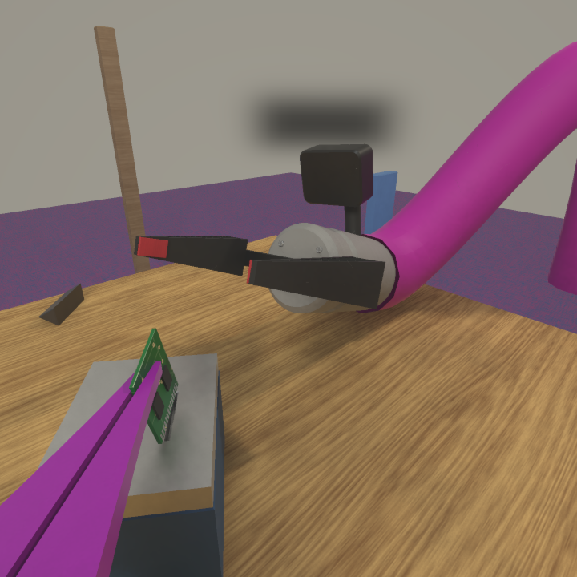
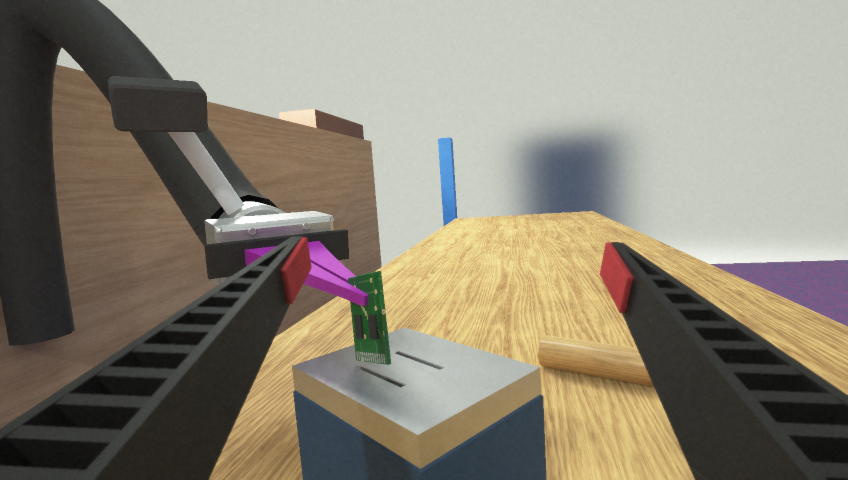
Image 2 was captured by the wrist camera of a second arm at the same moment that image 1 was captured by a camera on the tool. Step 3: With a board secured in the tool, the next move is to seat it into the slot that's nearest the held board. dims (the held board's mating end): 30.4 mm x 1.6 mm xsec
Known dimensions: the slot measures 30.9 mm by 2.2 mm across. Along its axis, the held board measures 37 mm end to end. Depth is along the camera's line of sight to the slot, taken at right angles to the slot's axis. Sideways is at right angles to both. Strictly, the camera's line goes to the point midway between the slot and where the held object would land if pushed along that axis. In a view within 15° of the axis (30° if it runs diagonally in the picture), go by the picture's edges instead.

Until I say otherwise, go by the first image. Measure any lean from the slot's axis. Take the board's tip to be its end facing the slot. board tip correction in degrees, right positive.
-9.4
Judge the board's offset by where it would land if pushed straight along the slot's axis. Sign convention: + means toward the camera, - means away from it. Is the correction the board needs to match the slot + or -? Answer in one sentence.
The correction is -.
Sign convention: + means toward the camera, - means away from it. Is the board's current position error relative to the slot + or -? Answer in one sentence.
The error is +.
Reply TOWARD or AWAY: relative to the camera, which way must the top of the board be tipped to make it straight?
AWAY
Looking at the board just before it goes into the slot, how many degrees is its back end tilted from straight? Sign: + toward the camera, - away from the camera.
+10.2°
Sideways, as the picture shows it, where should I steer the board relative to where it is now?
Further right
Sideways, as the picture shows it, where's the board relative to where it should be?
Too far left
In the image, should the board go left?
No
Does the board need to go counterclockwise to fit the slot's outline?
Yes
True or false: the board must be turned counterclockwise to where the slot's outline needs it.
True
